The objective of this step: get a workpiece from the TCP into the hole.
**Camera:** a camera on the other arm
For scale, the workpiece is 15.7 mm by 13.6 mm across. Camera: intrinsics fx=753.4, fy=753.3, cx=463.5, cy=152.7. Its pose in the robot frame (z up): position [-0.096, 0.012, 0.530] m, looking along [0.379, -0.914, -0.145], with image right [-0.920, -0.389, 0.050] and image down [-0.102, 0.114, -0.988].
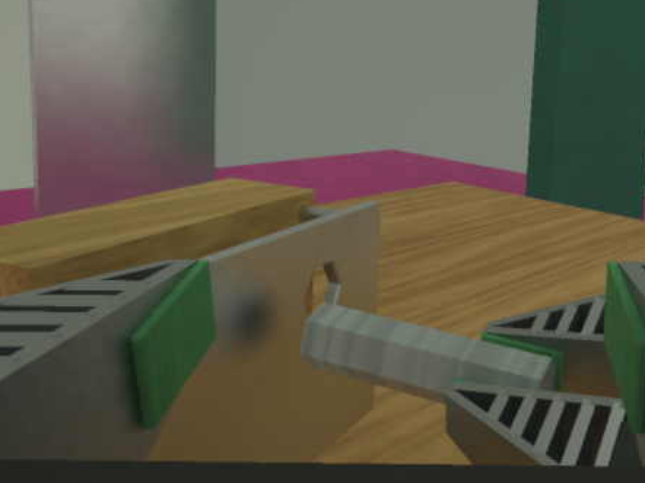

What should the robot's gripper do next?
Swing the workpiece's rear end 2.6° towards the camera, pivoting on its tip. Turn it 15.3° clockwise, as seen from its rear end. Move the workpiece 10 mm up in the image and 13 mm away from the camera. Then slide it straight in.
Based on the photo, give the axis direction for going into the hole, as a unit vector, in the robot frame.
[1.00, 0.00, 0.00]
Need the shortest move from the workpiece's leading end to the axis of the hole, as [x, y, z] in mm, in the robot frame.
[0.0, -16.4, 3.8]
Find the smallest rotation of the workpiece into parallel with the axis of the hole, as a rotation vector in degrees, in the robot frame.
[0, 3, -2]
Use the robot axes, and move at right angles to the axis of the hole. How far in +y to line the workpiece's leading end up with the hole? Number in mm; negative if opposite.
-16
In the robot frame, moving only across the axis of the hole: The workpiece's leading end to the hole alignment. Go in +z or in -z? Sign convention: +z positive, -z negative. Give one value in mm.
4
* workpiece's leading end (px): (317,334)
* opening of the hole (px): (323,293)
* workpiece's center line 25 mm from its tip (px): (410,358)
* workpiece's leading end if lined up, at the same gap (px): (353,299)
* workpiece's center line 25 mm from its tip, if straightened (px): (409,355)
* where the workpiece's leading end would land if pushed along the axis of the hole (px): (285,327)
